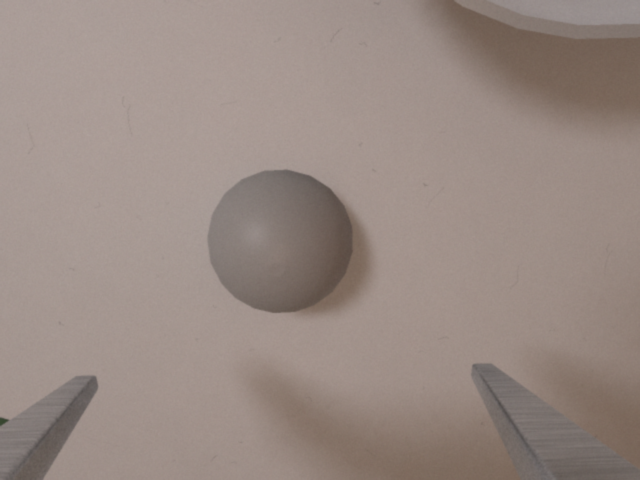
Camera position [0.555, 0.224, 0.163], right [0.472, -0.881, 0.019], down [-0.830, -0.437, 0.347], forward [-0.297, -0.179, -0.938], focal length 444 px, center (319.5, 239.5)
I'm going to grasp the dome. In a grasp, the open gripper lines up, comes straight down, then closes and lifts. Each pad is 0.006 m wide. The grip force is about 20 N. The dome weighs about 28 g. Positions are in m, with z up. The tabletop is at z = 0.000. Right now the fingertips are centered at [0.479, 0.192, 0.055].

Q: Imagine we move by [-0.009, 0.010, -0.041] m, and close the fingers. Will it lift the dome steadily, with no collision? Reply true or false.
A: false

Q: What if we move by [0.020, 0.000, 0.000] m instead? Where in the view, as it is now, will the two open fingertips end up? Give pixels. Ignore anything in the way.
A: [120, 329] and [512, 317]

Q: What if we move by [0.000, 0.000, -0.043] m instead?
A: [148, 309] and [433, 300]
